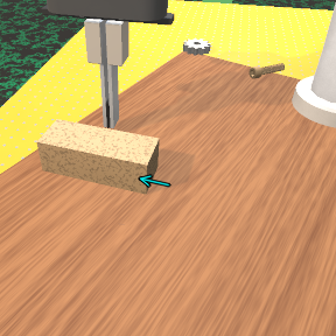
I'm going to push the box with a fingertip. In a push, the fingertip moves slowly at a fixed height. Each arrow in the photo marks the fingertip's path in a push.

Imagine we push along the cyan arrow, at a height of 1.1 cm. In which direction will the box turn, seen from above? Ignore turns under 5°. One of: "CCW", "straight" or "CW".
straight
